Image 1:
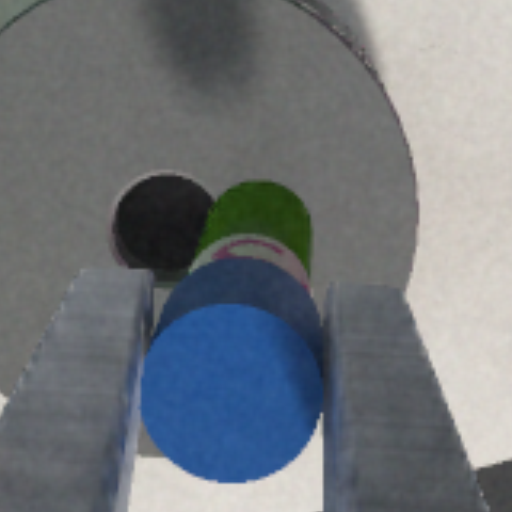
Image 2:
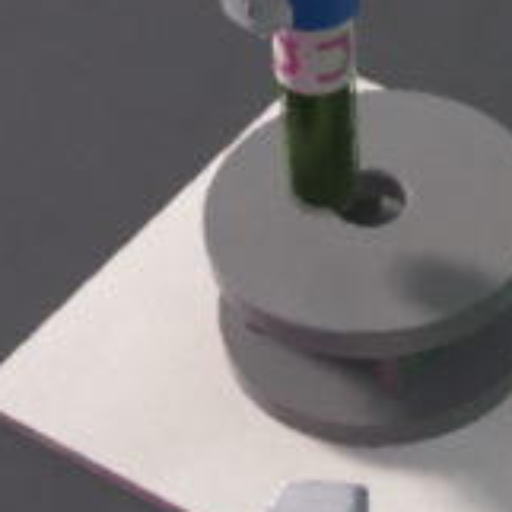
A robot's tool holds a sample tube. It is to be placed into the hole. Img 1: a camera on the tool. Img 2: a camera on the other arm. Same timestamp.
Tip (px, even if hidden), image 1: (259, 231)
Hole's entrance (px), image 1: (166, 229)
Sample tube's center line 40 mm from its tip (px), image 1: (234, 368)
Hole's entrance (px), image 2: (370, 197)
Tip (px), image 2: (323, 192)
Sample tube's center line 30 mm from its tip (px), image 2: (312, 21)
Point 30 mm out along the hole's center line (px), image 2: (356, 38)
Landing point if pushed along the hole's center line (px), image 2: (328, 236)
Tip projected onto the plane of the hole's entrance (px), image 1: (259, 210)

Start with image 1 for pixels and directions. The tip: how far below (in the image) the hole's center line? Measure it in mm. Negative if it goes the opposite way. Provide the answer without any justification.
-2

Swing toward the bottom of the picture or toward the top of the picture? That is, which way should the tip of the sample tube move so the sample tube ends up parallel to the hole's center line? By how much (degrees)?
0 degrees

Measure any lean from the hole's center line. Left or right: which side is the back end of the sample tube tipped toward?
Left

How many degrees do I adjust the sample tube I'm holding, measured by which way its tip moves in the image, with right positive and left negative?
-2°

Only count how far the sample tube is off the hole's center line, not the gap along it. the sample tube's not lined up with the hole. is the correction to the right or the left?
to the left

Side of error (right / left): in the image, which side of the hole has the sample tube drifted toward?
Right
